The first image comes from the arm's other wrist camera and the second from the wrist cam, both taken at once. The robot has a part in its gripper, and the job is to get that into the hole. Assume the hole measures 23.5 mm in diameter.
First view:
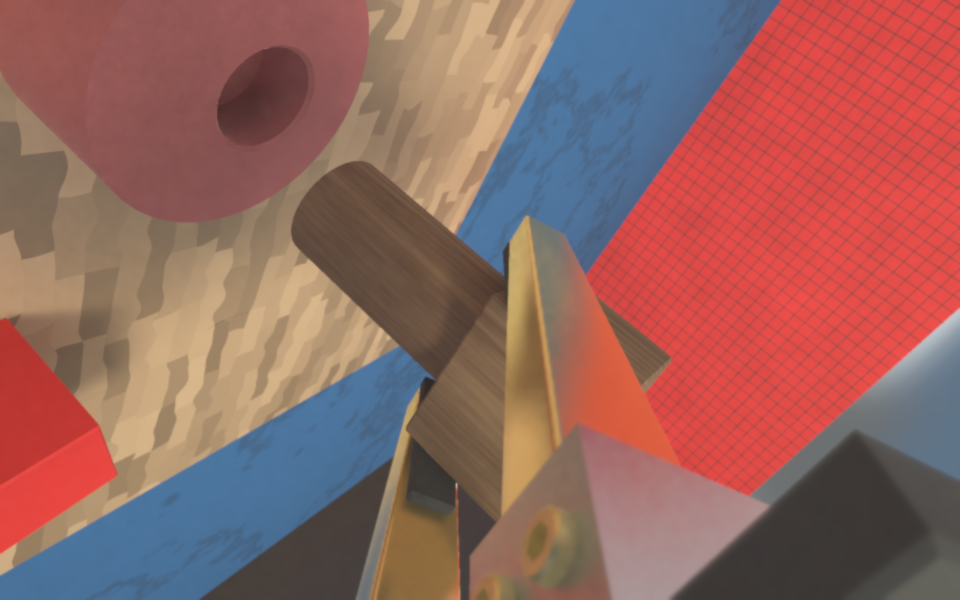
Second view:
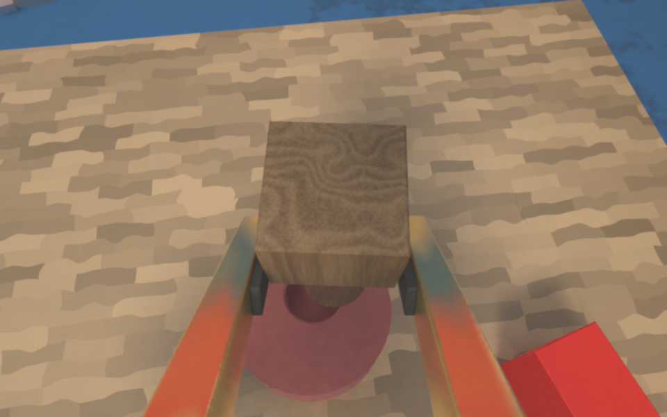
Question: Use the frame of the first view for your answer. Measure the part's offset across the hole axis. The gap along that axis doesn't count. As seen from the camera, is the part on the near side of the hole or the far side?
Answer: far
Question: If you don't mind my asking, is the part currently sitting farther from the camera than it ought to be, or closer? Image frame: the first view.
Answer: farther
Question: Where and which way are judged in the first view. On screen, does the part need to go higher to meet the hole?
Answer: Yes
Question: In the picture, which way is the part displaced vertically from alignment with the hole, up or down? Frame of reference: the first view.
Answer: Down
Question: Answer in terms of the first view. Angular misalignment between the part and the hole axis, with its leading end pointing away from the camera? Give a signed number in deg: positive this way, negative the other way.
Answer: 3
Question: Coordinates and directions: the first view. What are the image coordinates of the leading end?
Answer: (337, 208)
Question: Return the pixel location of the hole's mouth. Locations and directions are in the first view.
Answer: (268, 101)
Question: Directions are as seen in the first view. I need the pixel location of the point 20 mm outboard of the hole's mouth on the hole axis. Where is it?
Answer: (331, 154)
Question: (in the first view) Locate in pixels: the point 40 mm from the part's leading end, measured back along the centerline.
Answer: (477, 334)
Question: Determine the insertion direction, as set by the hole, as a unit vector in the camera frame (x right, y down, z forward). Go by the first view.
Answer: [-0.74, -0.63, 0.26]
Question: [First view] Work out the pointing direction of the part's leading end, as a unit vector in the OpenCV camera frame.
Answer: [-0.72, -0.63, 0.31]
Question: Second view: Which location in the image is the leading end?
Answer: (334, 274)
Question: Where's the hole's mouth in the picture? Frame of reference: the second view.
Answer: (314, 292)
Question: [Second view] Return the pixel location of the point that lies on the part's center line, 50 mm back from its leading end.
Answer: (334, 218)
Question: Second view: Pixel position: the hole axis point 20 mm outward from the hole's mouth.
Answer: (312, 277)
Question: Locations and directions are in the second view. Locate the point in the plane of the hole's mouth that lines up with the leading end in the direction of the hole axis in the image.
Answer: (333, 296)
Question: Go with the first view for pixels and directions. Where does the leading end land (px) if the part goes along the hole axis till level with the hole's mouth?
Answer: (250, 133)
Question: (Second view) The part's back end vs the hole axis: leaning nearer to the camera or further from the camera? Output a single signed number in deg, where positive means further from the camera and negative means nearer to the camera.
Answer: -3
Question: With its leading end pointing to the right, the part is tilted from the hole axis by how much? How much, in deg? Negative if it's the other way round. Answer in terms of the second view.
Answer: 1
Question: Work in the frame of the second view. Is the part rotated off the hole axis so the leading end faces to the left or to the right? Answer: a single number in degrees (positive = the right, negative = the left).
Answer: 1
